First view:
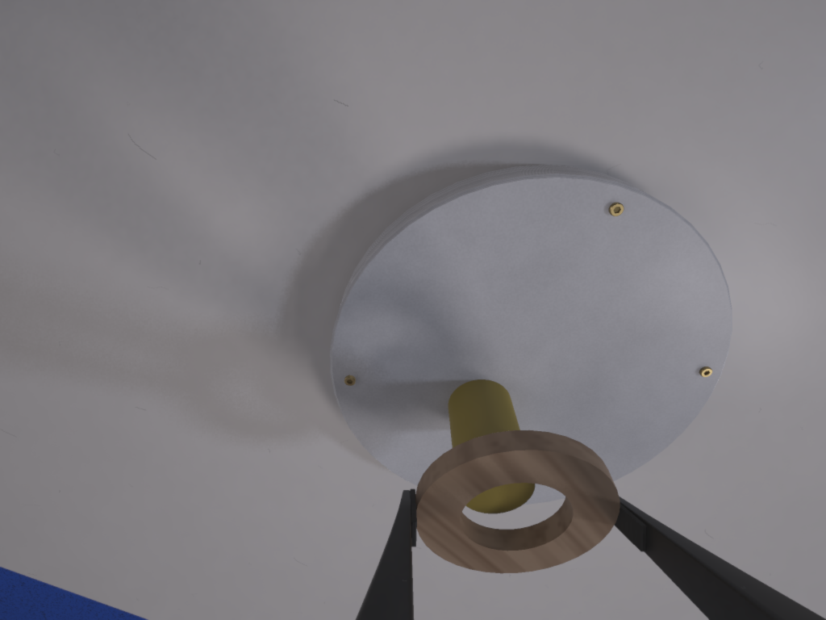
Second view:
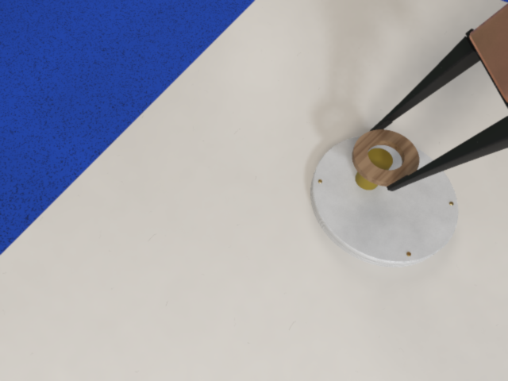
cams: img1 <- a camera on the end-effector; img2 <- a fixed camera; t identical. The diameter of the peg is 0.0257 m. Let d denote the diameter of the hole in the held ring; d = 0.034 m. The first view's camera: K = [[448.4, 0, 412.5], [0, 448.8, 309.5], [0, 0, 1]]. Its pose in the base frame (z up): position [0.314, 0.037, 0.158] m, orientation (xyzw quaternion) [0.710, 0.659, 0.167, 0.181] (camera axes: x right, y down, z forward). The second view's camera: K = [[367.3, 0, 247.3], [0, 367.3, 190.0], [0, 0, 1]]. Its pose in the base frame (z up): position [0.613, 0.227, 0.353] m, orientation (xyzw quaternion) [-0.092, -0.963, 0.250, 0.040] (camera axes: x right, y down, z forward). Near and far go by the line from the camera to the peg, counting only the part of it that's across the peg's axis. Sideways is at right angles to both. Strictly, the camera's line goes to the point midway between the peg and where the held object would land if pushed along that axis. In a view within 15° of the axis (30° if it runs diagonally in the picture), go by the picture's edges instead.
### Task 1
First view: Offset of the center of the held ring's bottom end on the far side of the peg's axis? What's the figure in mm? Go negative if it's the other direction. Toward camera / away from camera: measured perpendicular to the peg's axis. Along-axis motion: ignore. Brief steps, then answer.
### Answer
The first view: leading end at (511, 497), peg at (495, 487)
The second view: leading end at (383, 159), peg at (379, 158)
Let g be the gap along the axis, d the offset away from the first view's camera, and s the offset to the right in the first view
s ≈ 4.4 mm
In the first view it looks 3.5 mm out along the axis: 0.78 g + 0.63 d - 0.01 s = 3.5
In the second view it looks 1.0 mm out along the axis: 0.64 g - 0.63 d - 0.44 s = 1.0
Solving: g = 4.6 mm, d = 0.0 mm
Final answer: 0.0
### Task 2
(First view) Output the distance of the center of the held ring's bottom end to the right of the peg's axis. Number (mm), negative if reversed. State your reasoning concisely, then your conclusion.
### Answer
Leading end at (511, 497), peg at (495, 487)
Gap along the axis ≈ 4.6 mm
Pushed straight on, it lands at (509, 485)
Its miss has a component of 13.4 px to the right
Scale that way ≈ 3.09 px/mm
Offset = 13.4 / 3.09 = 4.3 mm
Final answer: 4.3
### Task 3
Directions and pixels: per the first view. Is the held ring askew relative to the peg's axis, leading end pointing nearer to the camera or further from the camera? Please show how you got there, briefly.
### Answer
If it were straight, the held ring would be seen about 52° from end-on
It's seen about 55° from end-on
Its back end leans 55 - 52 = 3° further from the camera, so its leading end points nearer to the camera
Final answer: Nearer
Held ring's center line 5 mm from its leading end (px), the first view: (514, 512)
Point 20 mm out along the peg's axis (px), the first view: (506, 545)
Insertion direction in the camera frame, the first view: [0.00, -0.48, 0.88]
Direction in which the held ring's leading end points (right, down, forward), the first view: [0.00, -0.53, 0.85]
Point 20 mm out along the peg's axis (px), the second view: (387, 146)
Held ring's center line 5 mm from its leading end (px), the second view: (385, 156)
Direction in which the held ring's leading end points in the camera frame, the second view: [0.03, 0.48, 0.88]
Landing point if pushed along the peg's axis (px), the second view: (382, 161)
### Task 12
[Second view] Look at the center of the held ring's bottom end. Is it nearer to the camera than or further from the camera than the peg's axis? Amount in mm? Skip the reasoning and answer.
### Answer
Nearer, 2.5 mm
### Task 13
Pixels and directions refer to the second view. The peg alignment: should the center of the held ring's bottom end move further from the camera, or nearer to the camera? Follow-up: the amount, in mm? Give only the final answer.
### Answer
Further, 2.5 mm
